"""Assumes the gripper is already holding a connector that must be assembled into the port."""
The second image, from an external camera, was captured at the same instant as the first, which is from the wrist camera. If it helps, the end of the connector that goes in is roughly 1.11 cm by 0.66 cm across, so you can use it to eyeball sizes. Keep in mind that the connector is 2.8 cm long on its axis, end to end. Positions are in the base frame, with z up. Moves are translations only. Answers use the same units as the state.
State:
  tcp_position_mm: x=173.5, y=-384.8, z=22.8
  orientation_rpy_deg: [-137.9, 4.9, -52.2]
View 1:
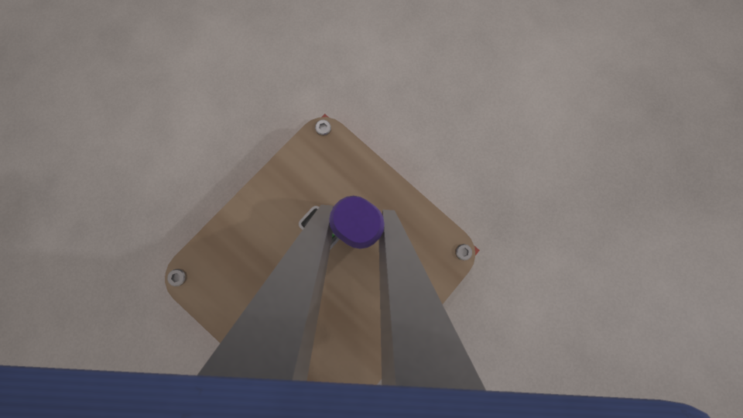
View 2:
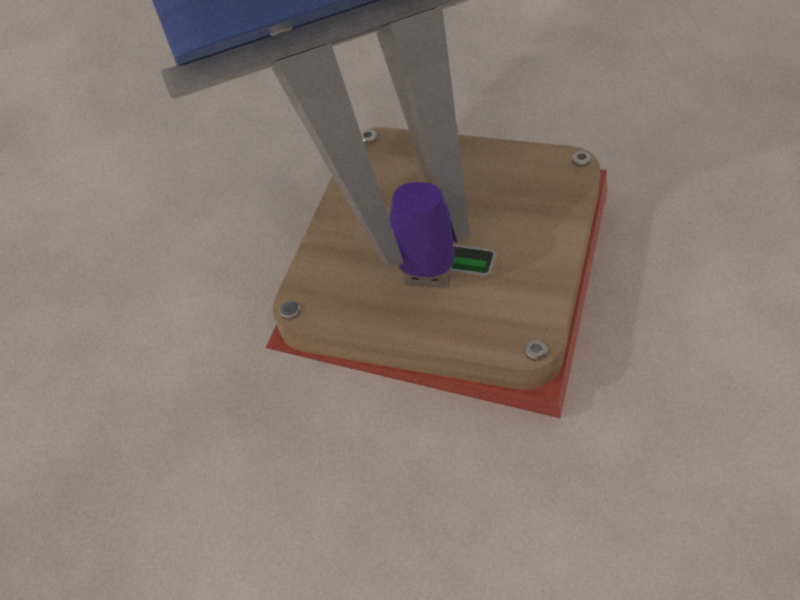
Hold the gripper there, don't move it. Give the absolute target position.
x=173.5, y=-384.8, z=22.8
